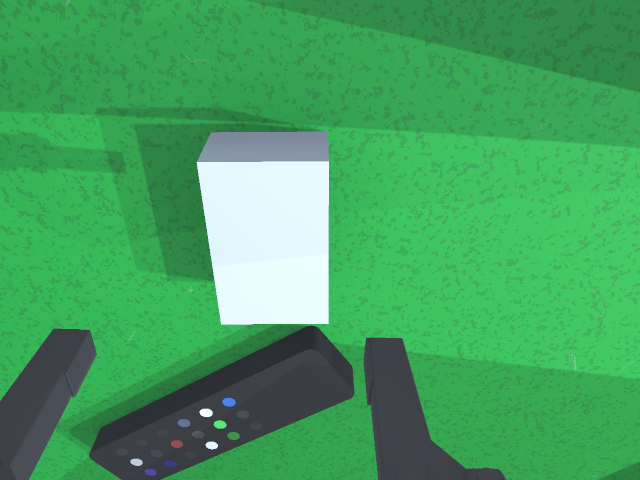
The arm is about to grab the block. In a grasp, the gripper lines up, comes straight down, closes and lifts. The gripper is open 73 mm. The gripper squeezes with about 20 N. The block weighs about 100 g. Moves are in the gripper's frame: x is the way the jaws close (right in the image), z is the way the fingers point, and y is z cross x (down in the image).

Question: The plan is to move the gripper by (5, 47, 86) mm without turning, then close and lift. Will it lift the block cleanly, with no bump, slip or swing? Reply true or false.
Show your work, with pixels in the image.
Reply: Open fingertips: (196, 285) and (354, 289)
Their height above the table: 14 mm
Way in: clear.
The fingers overlap it by 16 mm from their tips.
Width at the pads: 47 mm
Once gripped, the pads press on it head-on.
Weight: about 100 g
Center of mass: (272, 232), 31 mm horizontally from the middle of where it's gripped
The pads can hold that.
Answer: true
